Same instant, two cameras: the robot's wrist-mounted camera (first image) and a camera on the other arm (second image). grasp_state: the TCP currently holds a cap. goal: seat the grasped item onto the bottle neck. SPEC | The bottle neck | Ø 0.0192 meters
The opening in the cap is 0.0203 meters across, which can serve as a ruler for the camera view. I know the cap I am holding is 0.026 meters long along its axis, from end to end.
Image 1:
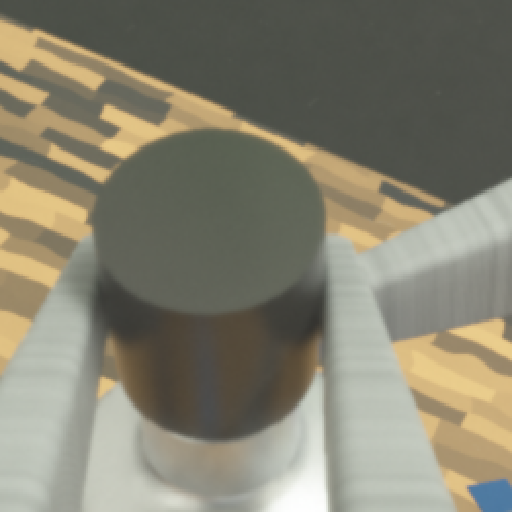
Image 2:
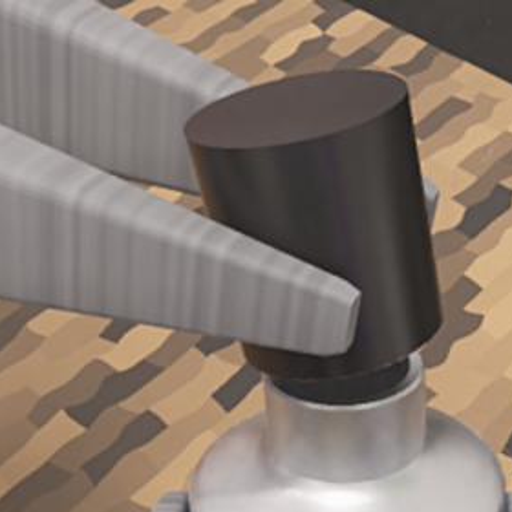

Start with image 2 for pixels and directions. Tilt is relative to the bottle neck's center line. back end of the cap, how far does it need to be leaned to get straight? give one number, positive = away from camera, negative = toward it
-3.1°
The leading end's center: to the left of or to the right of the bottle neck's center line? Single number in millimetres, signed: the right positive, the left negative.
0
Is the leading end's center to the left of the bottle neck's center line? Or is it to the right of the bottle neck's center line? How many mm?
0 mm
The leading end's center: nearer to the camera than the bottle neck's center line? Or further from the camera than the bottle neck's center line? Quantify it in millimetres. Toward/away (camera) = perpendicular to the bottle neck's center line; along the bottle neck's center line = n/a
0 mm
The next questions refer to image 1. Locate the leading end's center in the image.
(217, 352)
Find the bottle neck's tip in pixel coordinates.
(217, 377)
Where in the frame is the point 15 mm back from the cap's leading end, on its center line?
(212, 278)
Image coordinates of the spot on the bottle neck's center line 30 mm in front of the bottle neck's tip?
(207, 188)
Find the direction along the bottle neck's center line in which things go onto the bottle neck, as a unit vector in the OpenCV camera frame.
[0.01, 0.72, 0.70]
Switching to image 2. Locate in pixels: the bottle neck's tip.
(343, 364)
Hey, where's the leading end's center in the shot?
(343, 330)
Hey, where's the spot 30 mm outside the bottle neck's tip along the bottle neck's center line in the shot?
(334, 109)
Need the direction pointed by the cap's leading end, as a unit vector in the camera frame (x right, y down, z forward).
[0.16, 0.81, 0.57]
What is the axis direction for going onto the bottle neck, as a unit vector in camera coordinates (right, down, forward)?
[0.00, 0.79, 0.61]
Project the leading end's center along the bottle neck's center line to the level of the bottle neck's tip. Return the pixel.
(344, 364)
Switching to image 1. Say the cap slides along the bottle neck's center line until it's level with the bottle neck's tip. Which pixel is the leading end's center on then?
(218, 377)
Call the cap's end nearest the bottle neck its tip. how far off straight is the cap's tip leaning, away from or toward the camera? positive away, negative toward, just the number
+9.7°
